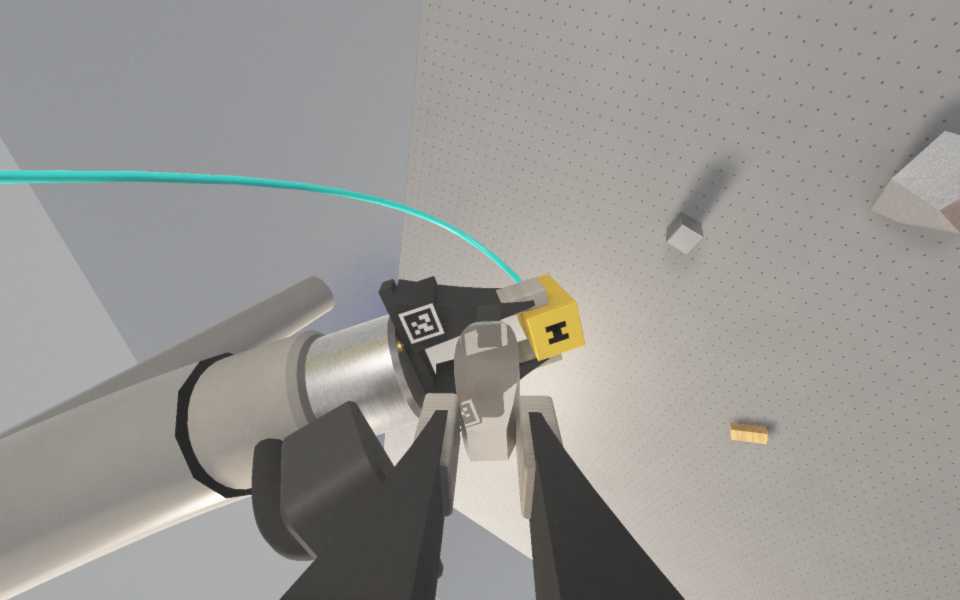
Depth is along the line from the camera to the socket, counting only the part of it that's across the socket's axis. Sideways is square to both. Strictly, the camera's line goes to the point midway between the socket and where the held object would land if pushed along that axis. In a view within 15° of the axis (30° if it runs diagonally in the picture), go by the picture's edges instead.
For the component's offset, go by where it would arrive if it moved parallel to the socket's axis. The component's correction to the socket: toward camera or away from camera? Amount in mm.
Away from camera, 26 mm.

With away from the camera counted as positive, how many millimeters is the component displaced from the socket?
-26 mm

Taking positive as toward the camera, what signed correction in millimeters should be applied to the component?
-26 mm

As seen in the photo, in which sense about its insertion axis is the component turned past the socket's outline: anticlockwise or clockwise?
clockwise

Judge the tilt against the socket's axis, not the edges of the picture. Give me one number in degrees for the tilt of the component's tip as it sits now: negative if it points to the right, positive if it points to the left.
-9°

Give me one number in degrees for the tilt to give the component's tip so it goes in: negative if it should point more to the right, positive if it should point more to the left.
+9°

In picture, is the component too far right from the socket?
No

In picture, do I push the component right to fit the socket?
Yes
